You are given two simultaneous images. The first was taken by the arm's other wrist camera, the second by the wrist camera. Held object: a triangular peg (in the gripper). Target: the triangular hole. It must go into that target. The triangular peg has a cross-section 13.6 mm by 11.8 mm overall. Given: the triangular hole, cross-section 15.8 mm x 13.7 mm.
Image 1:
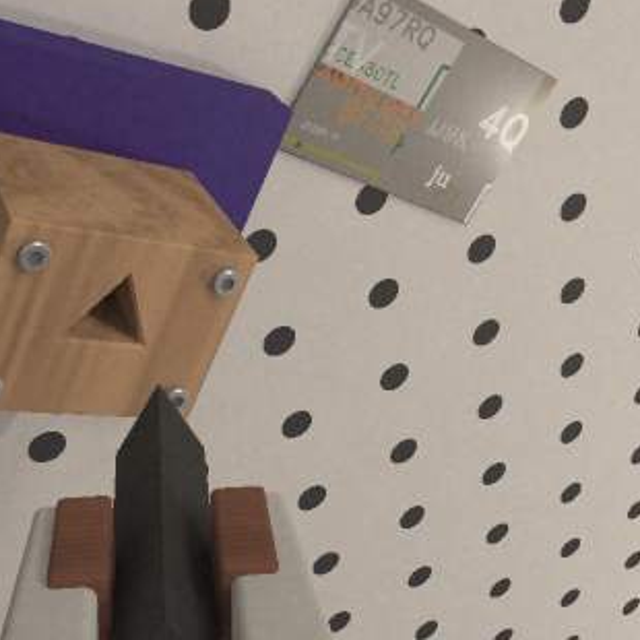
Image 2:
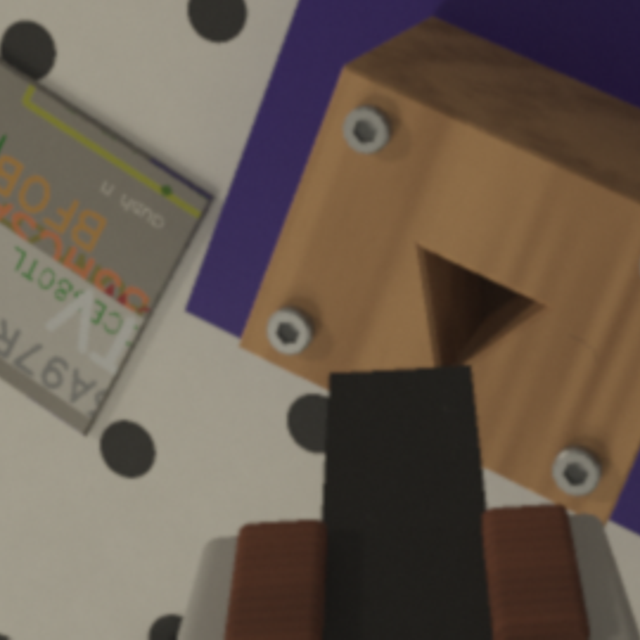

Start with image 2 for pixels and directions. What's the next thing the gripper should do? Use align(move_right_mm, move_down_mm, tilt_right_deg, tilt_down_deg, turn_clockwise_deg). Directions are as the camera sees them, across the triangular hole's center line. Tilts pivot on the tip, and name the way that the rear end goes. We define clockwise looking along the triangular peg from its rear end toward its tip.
align(-0.4, 0.8, -18, -10, 21)
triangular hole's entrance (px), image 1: (111, 321)
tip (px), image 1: (159, 426)
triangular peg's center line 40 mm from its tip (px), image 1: (165, 628)
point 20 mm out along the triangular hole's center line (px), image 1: (147, 392)
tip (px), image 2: (401, 402)
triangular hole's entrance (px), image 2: (469, 312)
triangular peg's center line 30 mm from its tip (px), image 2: (407, 621)
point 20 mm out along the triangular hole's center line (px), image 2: (418, 381)
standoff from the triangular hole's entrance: 27 mm
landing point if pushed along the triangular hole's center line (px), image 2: (472, 306)
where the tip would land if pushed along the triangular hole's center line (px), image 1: (109, 325)
